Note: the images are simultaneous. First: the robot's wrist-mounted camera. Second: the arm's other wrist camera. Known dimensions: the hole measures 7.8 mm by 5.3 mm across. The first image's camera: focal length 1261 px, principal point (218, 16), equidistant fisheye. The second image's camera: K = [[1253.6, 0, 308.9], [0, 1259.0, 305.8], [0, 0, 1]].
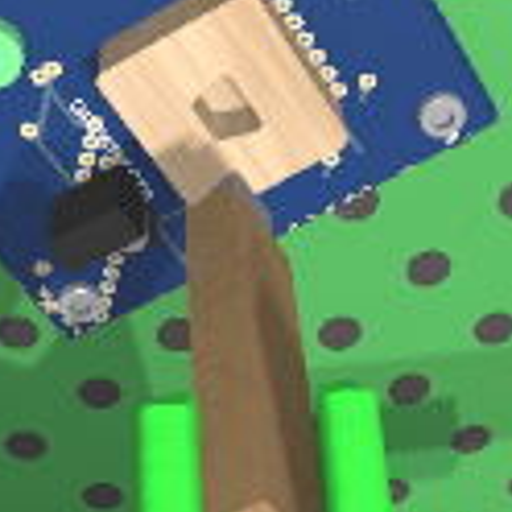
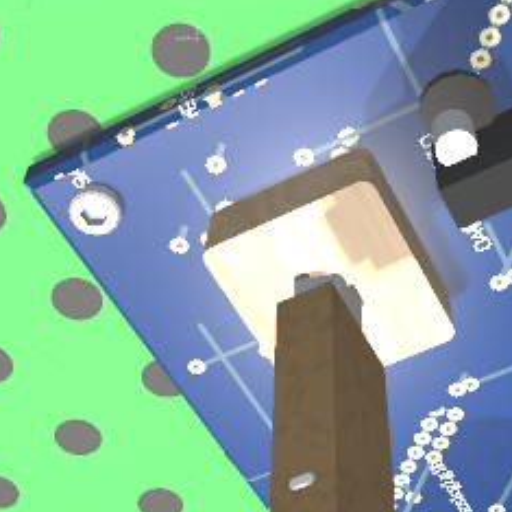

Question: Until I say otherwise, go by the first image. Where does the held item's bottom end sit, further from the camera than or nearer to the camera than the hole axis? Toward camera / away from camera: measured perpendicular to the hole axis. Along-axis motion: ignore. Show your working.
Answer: The first image: tip at (235, 201), hole at (225, 111)
The second image: tip at (330, 298), hole at (331, 296)
Let g be the gap along the axis, d the offset away from the first image's camera, and s the offset to the right in the first image
s ≈ 0.1 mm
In the first image it looks 9.0 mm out along the axis: 0.51 g + 0.86 d = 9.0
In the second image it looks 0.3 mm out along the axis: 0.58 g - 0.82 d = 0.3
Solving: g = 8.3 mm, d = 5.5 mm
Final answer: further

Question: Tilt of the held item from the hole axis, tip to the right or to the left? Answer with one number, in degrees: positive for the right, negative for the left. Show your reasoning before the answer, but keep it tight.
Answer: Tip at (235, 201)
30 mm back along its center line: (255, 411)
If it were straight, that would be at (256, 411)
The difference has a component of 0.9 px to the left
At about 12.49 px/mm, that's 0.9 / 12.49 = 0.1 mm
Its back end leans asin(0.1 / 30) = 0° that way
Final answer: 0
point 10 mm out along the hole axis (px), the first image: (230, 164)
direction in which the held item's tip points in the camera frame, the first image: [-0.04, -0.44, 0.90]
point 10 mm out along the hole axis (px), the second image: (332, 357)
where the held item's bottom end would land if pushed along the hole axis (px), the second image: (329, 249)
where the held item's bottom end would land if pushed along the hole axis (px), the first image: (230, 156)

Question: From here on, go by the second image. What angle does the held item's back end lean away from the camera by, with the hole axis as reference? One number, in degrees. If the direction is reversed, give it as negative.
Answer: 0
